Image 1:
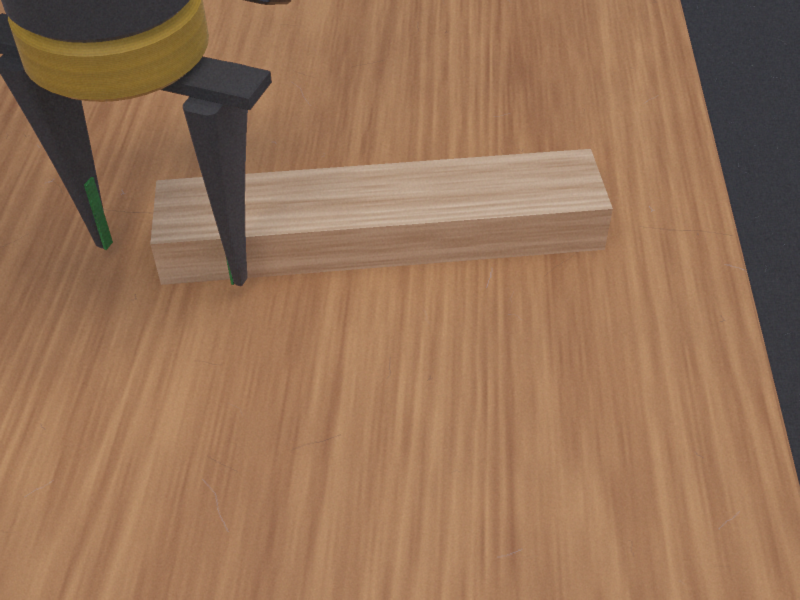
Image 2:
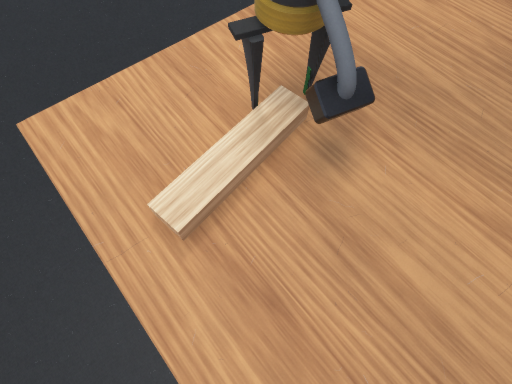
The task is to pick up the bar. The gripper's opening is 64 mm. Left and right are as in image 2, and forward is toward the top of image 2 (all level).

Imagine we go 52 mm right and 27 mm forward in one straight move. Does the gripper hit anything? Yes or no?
Yes
